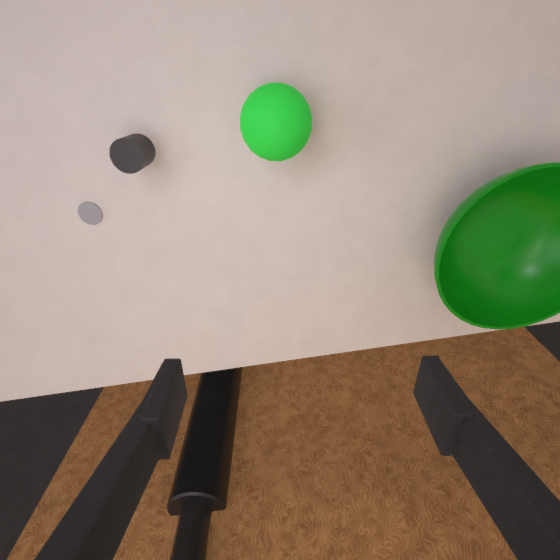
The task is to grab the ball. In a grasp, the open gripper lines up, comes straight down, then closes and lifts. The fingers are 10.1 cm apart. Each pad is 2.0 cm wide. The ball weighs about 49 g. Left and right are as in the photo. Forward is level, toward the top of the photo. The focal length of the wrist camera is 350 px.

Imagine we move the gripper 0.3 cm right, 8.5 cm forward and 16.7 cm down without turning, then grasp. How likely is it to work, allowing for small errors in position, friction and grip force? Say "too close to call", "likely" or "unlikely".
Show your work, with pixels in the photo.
Open fingertips: (224, 125) and (362, 124)
Their height above the table: 3.3 cm
Way in: clear.
The fingers overlap it by 2.1 cm from their tips.
Width at the pads: 5.1 cm
Once gripped, the pads press on it about 10° from head-on.
Weight: about 49 g
Center of mass: (276, 123), 0.0 cm horizontally from the middle of where it's gripped
The pads can hold that.
Answer: likely
